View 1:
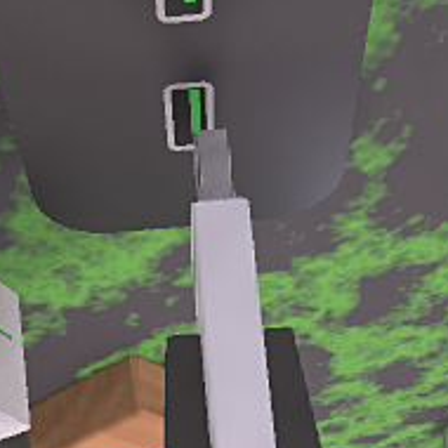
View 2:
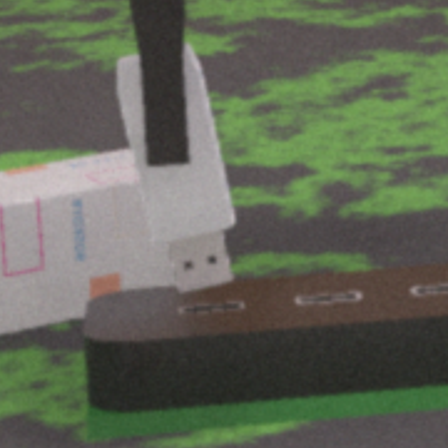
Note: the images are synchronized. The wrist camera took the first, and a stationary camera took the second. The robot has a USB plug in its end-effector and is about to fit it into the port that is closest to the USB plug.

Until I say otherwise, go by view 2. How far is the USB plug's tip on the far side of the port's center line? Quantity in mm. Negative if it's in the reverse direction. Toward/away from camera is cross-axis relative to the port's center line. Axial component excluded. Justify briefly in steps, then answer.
View 2: tip at (205, 285), port at (211, 308)
View 1: tip at (210, 150), port at (189, 117)
Let g be the gap along the axis, d the offset away from view 2's camera, and s the offset to the right in view 2
s ≈ -0.9 mm
In view 2 it looks 4.9 mm out along the axis: 0.97 g + 0.23 d = 4.9
In view 1 it looks 2.4 mm across the axis (right is positive): -1.0 d + 0.05 s = 2.4
Solving: g = 5.6 mm, d = -2.4 mm
Final answer: -2.4
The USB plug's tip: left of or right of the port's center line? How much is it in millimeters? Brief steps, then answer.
Tip at (205, 285), port at (211, 308)
Gap along the axis ≈ 5.6 mm
Pushed straight in, it lands at (207, 311)
Its miss has a component of 4.3 px left
Scale that way ≈ 4.59 px/mm
Offset = 4.3 / 4.59 = 0.9 mm
Final answer: left, 0.9 mm
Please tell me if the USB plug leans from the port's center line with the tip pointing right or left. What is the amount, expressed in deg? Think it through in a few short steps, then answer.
Tip at (205, 285)
20 mm back along its center line: (186, 197)
If it were straight, that would be at (200, 195)
The difference has a component of 14.3 px left
At about 4.62 px/mm, that's 14.3 / 4.62 = 3.1 mm
Its rear end leans asin(3.1 / 20) = 9° that way, so its tip points right
Final answer: right, 9 degrees
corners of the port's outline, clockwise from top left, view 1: (170, 89), (206, 86), (207, 143), (174, 146)
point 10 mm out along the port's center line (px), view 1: (195, 172)
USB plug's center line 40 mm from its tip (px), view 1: (237, 425)
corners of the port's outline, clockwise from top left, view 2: (182, 307), (239, 303), (240, 308), (183, 313)
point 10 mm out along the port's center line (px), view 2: (208, 263)
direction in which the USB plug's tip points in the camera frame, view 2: [0.21, 0.97, 0.08]
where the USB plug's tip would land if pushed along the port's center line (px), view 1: (207, 120)
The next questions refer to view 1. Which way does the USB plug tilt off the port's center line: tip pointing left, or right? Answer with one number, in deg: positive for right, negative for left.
1
